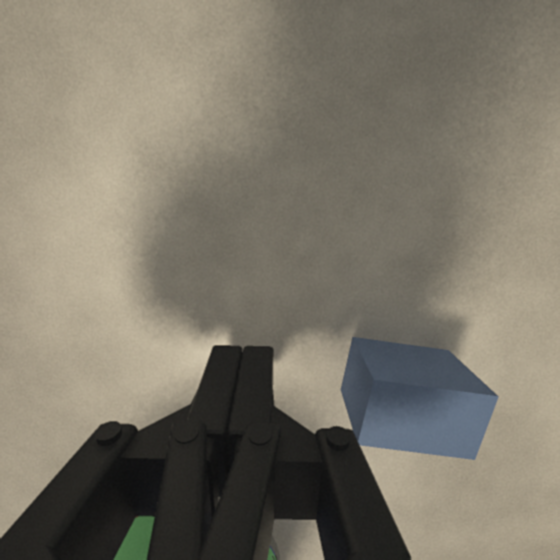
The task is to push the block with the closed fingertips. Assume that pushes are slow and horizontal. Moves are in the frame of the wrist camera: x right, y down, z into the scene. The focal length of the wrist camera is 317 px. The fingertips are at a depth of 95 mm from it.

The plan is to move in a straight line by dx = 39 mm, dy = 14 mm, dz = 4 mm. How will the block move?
It slides, and turns counterclockwise by about 15° (seen from above).

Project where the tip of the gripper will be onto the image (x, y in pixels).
(371, 413)

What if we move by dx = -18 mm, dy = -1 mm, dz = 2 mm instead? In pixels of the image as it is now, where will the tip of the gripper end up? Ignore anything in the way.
(187, 367)
